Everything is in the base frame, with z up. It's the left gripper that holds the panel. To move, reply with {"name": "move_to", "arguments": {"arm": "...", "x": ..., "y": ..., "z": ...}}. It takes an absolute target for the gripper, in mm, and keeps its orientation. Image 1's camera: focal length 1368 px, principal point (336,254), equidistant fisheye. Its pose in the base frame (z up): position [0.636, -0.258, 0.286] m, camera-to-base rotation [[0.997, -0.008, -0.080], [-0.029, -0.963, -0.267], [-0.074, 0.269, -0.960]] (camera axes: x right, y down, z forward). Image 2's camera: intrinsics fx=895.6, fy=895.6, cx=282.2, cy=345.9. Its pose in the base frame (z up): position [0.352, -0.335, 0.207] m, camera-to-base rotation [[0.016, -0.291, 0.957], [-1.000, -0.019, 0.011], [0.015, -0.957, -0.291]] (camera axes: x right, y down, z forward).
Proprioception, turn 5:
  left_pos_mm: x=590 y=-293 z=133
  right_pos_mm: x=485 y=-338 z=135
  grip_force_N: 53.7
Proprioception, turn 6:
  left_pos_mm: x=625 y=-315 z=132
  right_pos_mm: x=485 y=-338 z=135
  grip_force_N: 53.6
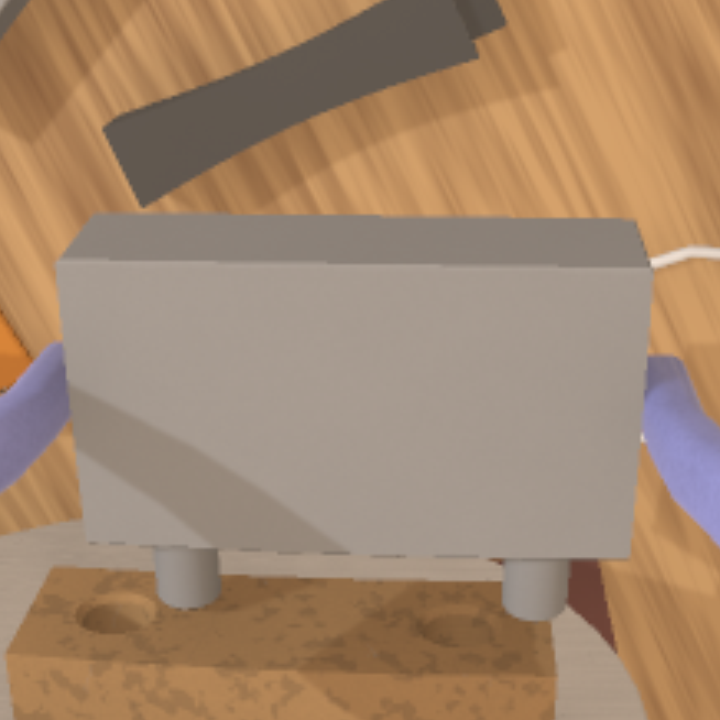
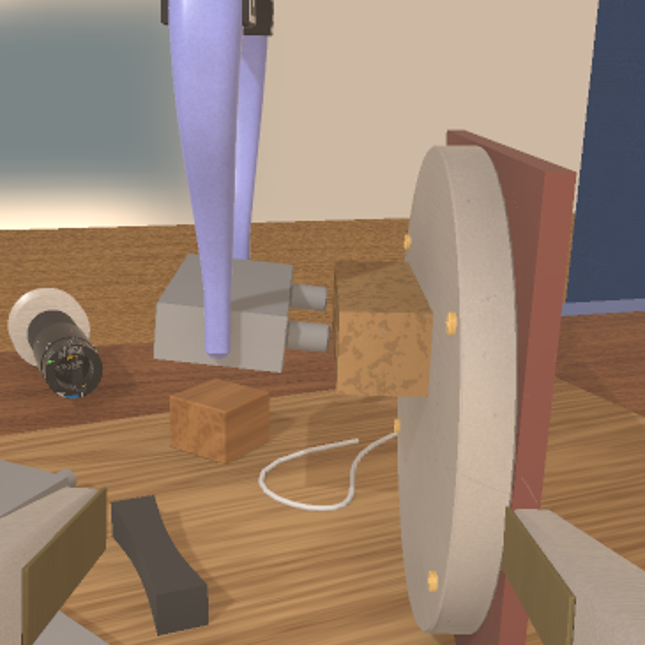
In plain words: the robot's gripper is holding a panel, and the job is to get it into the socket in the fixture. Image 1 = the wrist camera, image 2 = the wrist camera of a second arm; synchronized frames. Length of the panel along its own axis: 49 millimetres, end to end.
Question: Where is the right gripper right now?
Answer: x=485 y=-338 z=135
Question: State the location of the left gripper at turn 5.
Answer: x=590 y=-293 z=133
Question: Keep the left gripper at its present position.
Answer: {"name": "move_to", "arguments": {"arm": "left", "x": 625, "y": -315, "z": 132}}
